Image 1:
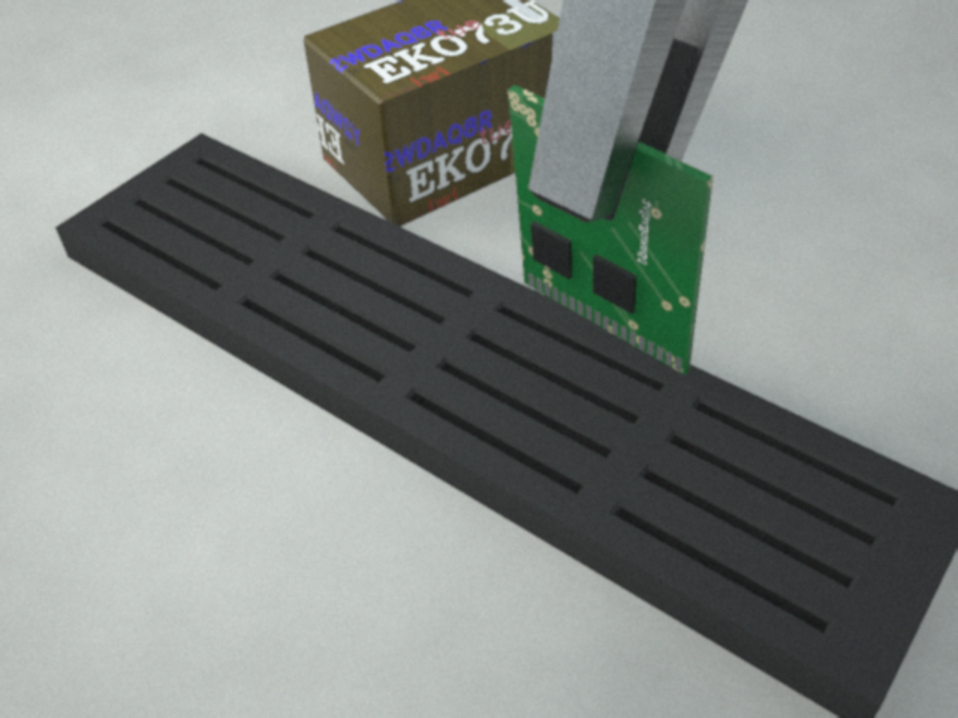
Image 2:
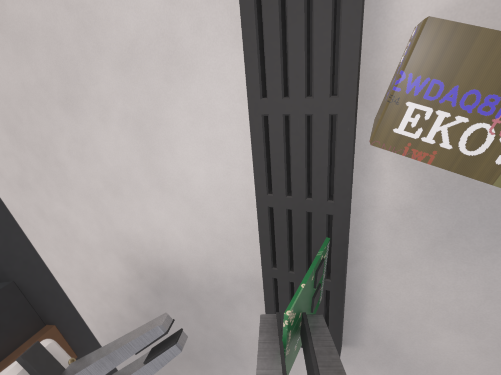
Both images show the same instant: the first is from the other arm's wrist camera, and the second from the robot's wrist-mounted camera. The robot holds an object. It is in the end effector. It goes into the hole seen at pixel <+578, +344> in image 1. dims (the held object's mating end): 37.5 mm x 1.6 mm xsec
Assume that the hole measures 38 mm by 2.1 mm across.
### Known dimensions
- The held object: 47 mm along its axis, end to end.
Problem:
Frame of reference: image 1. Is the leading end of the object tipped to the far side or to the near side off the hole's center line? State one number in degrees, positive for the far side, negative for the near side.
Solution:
5.3
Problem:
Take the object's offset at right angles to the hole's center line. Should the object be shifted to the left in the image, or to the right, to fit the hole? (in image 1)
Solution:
It should be shifted to the left.
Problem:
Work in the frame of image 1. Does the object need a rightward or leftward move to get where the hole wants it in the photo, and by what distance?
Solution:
Leftward, 4.5 mm
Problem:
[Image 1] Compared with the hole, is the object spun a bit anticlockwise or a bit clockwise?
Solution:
clockwise
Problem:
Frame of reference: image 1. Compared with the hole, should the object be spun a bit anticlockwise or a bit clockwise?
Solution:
anticlockwise
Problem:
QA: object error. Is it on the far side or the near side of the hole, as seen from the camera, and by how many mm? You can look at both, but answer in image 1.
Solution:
Near side, 3.1 mm
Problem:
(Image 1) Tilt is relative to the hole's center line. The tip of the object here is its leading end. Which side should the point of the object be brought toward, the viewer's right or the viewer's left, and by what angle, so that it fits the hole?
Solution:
The viewer's left, 3.0°
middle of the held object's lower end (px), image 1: (603,324)
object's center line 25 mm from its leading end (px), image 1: (604,230)
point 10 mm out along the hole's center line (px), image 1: (580,308)
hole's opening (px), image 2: (329,249)
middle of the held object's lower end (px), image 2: (324,270)
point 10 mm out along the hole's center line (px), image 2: (325,262)
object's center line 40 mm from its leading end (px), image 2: (290,338)
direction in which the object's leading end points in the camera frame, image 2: [0.50, -0.39, 0.78]
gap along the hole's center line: 9.2 mm
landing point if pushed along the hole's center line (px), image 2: (327,258)
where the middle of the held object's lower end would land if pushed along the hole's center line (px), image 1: (600,358)
